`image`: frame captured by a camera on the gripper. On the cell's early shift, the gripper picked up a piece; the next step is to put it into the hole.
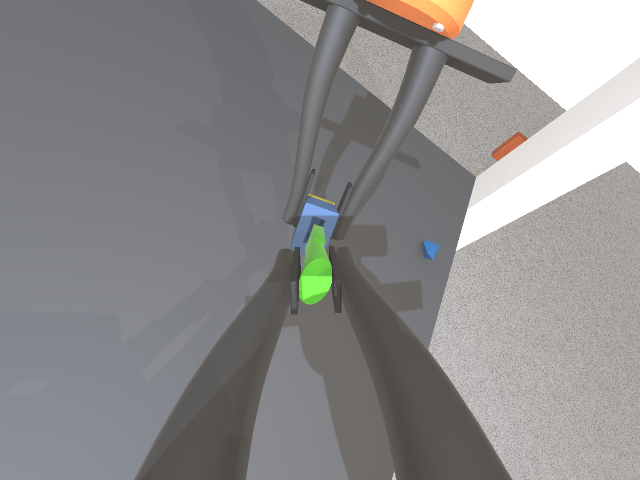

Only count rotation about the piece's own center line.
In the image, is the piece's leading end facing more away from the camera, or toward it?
Away
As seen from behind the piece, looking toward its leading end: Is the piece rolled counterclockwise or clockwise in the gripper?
Clockwise
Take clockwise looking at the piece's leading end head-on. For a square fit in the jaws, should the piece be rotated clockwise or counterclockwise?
Clockwise
